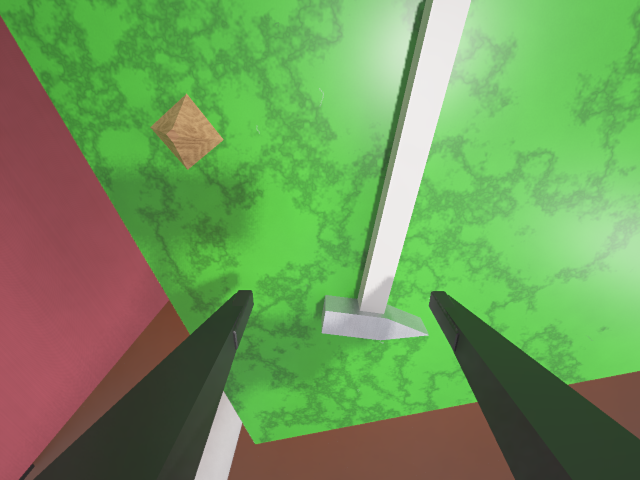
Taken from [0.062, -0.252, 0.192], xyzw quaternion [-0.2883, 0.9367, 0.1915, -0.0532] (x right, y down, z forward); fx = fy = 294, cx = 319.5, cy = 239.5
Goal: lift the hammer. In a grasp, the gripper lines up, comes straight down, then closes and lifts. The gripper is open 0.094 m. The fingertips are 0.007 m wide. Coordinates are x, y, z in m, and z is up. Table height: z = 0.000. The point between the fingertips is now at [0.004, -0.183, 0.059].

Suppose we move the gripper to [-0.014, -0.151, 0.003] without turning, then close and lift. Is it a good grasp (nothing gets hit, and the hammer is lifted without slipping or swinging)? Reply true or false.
true
